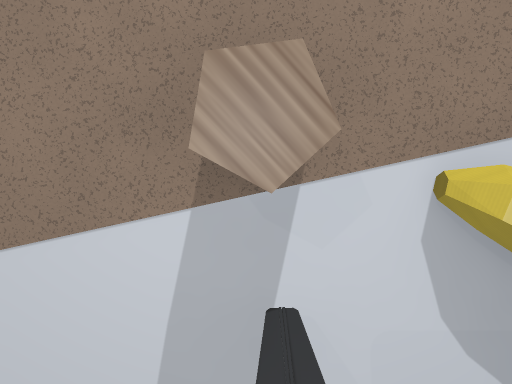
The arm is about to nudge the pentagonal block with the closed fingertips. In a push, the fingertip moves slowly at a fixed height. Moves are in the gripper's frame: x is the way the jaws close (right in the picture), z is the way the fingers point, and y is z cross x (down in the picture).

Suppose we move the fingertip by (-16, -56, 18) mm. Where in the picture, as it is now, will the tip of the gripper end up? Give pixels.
(229, 124)

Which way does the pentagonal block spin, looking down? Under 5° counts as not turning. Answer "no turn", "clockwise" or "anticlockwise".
clockwise
